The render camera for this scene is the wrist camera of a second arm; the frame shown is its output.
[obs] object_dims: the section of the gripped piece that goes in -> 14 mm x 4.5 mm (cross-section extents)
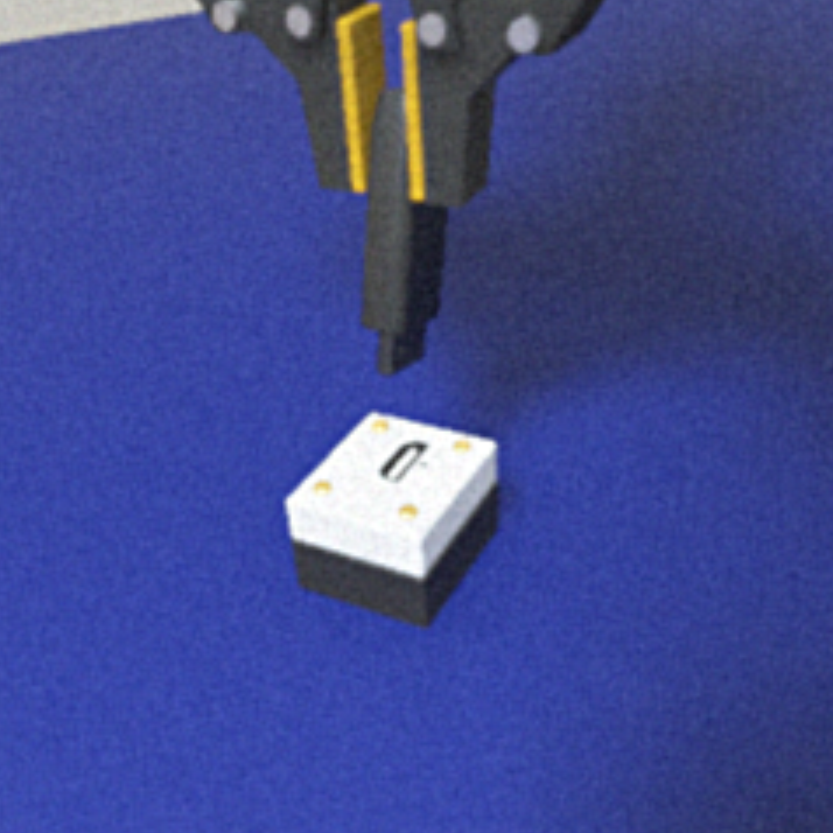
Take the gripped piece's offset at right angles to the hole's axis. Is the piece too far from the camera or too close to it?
Too close to the camera, by 4.1 mm.

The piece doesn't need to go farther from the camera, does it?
Yes, it does.

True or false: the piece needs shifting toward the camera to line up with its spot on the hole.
False

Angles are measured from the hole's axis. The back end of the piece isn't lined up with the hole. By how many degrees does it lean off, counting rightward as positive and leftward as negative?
+8°

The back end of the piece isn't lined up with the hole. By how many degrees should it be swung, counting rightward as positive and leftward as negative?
-8°

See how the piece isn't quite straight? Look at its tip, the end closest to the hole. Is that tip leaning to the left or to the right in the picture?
Left

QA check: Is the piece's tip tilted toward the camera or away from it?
The tip is tilted 11° toward the camera.
